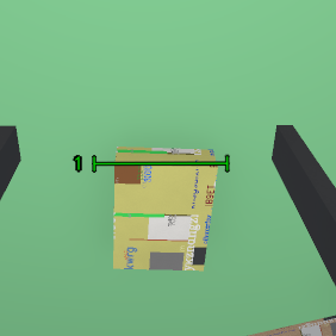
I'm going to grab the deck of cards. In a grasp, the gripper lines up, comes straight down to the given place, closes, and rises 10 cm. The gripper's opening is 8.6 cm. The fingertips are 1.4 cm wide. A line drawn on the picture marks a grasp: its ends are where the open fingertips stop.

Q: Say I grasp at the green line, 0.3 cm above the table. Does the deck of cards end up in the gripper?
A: Yes.
